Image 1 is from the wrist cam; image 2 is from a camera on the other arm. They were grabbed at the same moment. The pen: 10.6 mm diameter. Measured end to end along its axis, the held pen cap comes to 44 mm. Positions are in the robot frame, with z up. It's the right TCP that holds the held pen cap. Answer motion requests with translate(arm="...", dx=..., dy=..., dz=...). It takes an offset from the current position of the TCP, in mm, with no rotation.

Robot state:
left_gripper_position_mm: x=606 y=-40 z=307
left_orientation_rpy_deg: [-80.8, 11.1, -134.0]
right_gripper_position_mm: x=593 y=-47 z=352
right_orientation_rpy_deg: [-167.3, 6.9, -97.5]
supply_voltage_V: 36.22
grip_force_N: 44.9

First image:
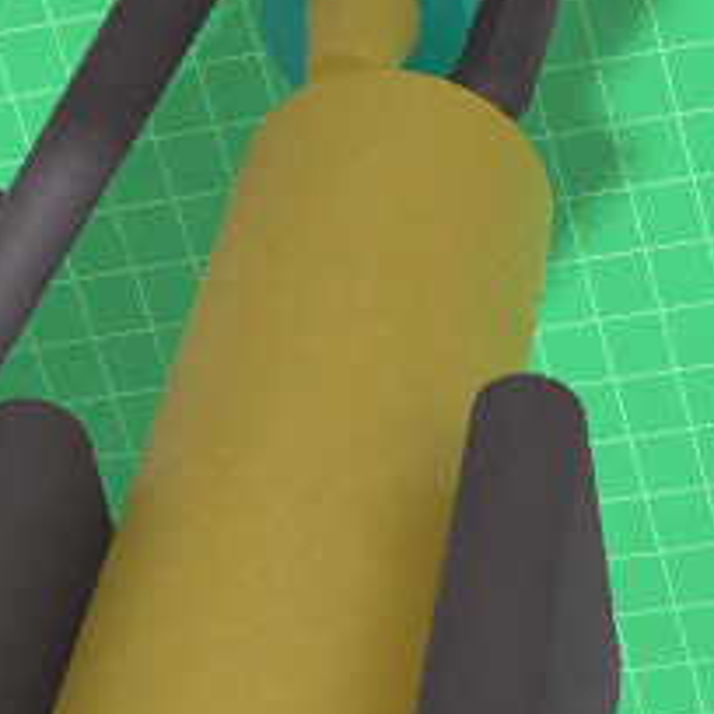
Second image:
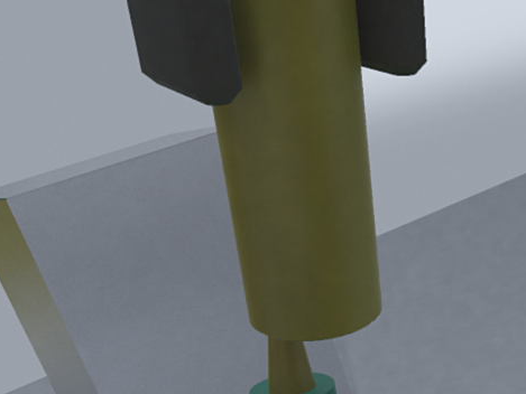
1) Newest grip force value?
44.9 N
